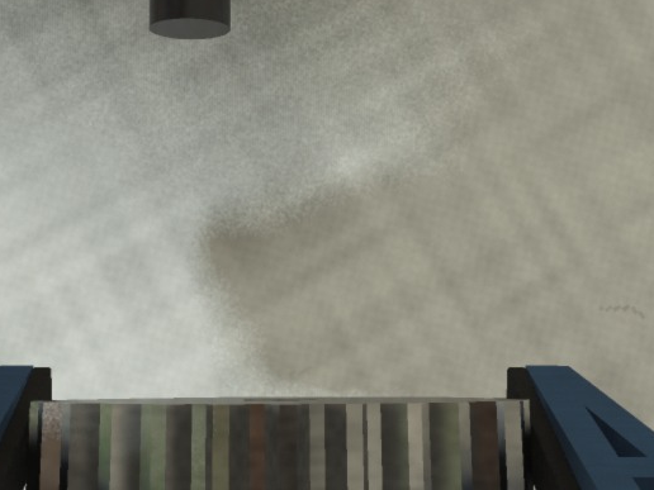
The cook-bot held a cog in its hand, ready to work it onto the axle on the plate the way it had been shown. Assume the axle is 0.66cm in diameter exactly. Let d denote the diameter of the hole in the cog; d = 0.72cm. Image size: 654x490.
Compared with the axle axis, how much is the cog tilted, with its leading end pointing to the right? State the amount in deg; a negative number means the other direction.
-0.2

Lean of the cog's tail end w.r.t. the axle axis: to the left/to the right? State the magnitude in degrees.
right, 0.2°

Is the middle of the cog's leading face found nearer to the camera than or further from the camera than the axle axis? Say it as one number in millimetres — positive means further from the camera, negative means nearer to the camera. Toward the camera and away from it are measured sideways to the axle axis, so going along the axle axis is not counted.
17.0

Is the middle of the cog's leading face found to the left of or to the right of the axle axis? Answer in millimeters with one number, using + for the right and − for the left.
7.8

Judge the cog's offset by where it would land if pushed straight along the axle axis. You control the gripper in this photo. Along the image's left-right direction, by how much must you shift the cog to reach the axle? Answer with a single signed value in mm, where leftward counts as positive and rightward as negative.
+7.8 mm
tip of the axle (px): [189, 29]
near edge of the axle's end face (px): [188, 18]
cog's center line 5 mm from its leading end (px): [279, 459]
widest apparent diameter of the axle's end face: 81 px
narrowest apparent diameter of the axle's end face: 21 px
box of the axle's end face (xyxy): [148, 18, 230, 39]
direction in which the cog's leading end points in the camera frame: [0.00, -0.97, 0.26]
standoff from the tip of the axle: 29.4 mm
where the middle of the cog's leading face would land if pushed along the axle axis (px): [278, 76]
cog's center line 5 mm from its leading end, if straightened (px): [279, 459]
